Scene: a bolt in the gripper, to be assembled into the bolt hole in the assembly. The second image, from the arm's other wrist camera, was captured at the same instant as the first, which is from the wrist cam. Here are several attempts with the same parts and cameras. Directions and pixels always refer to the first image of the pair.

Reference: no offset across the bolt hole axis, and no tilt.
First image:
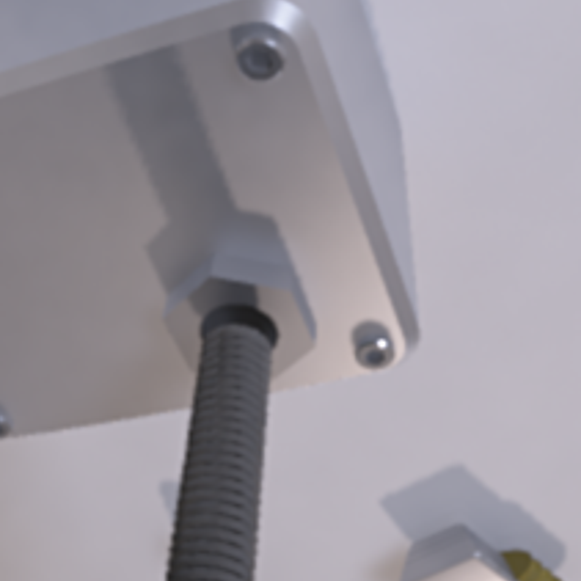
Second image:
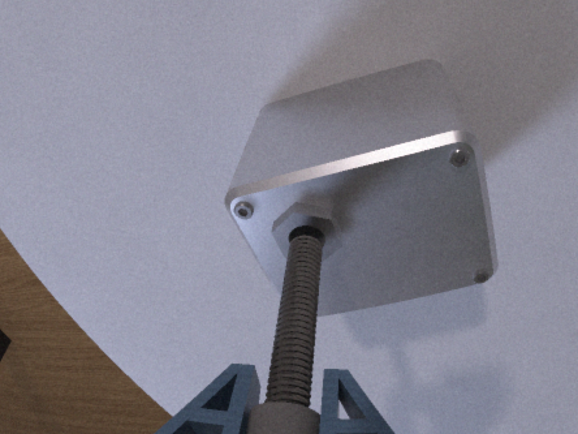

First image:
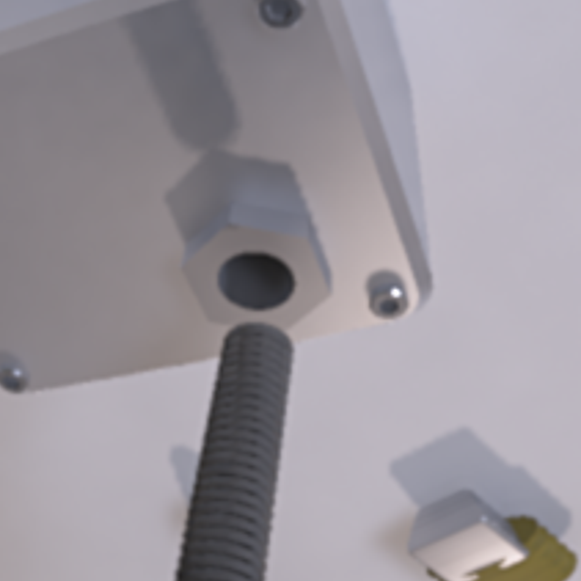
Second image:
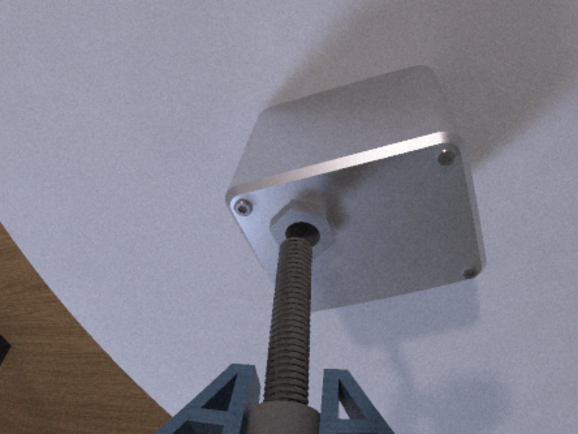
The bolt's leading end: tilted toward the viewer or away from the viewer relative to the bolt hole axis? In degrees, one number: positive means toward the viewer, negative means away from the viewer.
0

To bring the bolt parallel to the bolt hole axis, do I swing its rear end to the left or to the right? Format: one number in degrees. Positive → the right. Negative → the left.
3
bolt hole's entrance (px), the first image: (256, 281)
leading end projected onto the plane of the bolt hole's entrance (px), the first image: (263, 298)
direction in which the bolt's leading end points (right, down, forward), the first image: [0.06, -0.53, 0.84]
